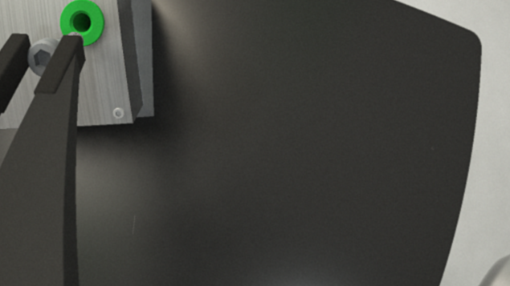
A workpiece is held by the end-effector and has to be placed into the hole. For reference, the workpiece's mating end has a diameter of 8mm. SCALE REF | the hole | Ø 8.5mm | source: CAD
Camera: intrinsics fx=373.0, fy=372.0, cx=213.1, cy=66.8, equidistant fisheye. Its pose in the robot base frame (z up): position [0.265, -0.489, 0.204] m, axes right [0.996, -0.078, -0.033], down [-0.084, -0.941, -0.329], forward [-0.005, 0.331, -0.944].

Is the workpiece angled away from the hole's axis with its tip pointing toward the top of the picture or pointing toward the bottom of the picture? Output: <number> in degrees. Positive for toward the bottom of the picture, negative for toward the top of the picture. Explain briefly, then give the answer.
Tip at (75, 41)
30 mm back along its center line: (46, 57)
If it were straight, that would be at (44, 53)
The difference has a component of 4.1 px toward the bottom of the picture
At about 3.01 px/mm, that's 4.1 / 3.01 = 1.4 mm
Its back end leans asin(1.4 / 30) = 3° that way, so its tip points toward the top of the picture
Final answer: -3
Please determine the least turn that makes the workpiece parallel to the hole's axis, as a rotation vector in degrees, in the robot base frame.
[-2, -1, -1]
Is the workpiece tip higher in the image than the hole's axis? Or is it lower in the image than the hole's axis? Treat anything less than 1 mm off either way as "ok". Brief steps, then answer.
Tip at (75, 41), hole at (81, 23)
Gap along the axis ≈ 9.5 mm
Pushed straight in, it lands at (82, 38)
Its miss has a component of 14.9 px toward the bottom of the picture
Scale that way ≈ 2.32 px/mm
Offset = 14.9 / 2.32 = 6.4 mm
Final answer: lower
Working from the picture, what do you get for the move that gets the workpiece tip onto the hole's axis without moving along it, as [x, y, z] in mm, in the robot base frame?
[0.1, 5.6, 3.4]
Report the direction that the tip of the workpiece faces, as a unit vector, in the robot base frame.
[-0.02, 0.55, -0.83]
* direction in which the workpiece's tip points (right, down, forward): [-0.03, -0.25, 0.97]
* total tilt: 3°
